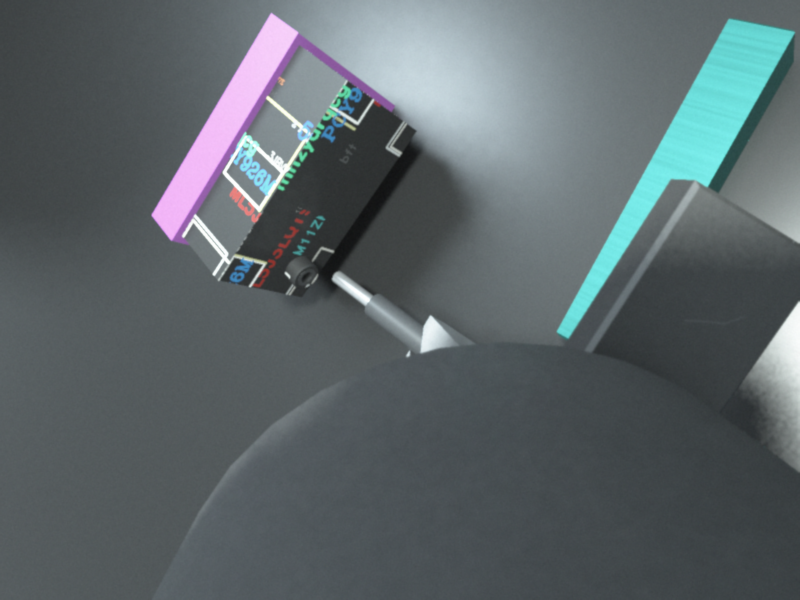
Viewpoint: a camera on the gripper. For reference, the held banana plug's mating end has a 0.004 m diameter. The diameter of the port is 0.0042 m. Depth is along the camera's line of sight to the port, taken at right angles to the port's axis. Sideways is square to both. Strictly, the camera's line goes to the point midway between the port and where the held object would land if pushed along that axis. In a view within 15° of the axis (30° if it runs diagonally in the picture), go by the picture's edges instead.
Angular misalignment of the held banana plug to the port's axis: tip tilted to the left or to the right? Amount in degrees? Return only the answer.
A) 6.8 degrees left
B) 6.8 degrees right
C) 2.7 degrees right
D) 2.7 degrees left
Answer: A
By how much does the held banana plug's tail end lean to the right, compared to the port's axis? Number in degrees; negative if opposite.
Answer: 6.8
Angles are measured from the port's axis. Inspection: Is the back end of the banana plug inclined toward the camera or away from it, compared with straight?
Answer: The back end is inclined 2.7° toward the camera.
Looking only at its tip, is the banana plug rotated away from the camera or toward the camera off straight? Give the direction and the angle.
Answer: Away from the camera, 2.7°
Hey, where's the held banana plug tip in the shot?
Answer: (336, 275)
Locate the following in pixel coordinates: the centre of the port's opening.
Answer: (306, 277)
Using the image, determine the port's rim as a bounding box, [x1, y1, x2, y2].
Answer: [301, 272, 312, 282]
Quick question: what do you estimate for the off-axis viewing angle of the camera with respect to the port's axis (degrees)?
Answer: 53.4 degrees
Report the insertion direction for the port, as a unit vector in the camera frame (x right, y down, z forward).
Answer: [-0.62, -0.60, 0.50]
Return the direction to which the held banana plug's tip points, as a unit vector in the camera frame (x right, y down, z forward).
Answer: [-0.69, -0.50, 0.53]
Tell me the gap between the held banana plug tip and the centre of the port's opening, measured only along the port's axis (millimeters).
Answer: 7.4 mm
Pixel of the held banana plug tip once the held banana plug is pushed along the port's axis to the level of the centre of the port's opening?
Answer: (323, 262)
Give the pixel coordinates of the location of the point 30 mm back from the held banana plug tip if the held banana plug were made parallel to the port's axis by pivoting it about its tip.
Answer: (395, 336)
